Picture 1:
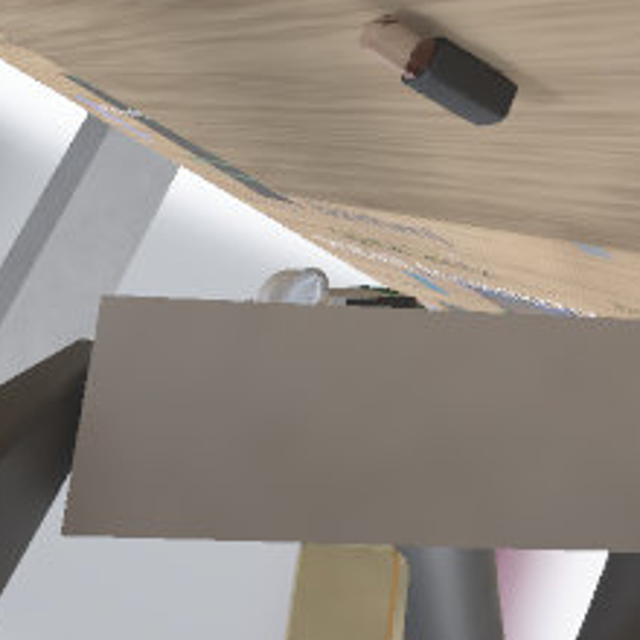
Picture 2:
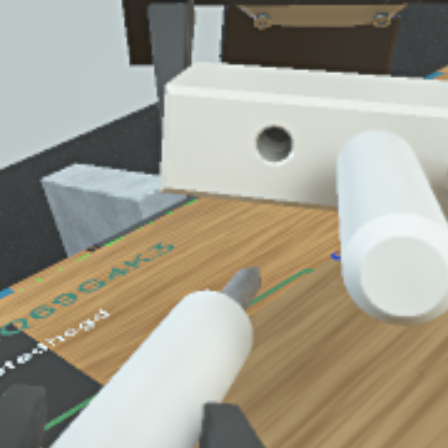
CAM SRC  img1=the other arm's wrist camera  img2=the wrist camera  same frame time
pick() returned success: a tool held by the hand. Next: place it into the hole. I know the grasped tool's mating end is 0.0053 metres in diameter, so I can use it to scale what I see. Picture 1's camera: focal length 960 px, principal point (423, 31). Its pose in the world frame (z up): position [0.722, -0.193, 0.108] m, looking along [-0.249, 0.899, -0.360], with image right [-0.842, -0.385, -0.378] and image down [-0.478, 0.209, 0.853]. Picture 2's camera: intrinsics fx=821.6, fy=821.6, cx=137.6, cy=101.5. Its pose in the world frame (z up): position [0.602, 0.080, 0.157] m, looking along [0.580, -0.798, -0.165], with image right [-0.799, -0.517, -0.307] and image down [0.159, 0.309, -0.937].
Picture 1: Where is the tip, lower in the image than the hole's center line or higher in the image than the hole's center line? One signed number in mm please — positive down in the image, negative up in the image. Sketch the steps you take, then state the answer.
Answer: Tip at (319, 274), hole at (314, 448)
Gap along the axis ≈ 2.2 mm
Pushed straight in, it lands at (319, 271)
Its miss has a component of 177.0 px up in the image
Scale that way ≈ 7.33 px/mm
Offset = 177.0 / 7.33 = 24.1 mm
Final answer: -24.1
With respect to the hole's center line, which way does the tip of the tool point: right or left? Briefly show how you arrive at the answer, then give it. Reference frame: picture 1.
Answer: Tip at (319, 274)
20 mm back along its center line: (301, 296)
If it were straight, that would be at (320, 298)
The difference has a component of 19.2 px left
At about 5.95 px/mm, that's 19.2 / 5.95 = 3.2 mm
Its back end leans asin(3.2 / 20) = 9° that way, so its tip points right
Final answer: Right
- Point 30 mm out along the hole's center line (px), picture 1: (317, 455)
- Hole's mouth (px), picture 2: (274, 145)
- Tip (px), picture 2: (257, 268)
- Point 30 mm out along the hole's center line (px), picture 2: (262, 185)
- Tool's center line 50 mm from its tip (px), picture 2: (170, 387)
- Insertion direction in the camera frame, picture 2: [0.22, -0.16, 0.96]
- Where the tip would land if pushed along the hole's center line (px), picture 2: (258, 264)
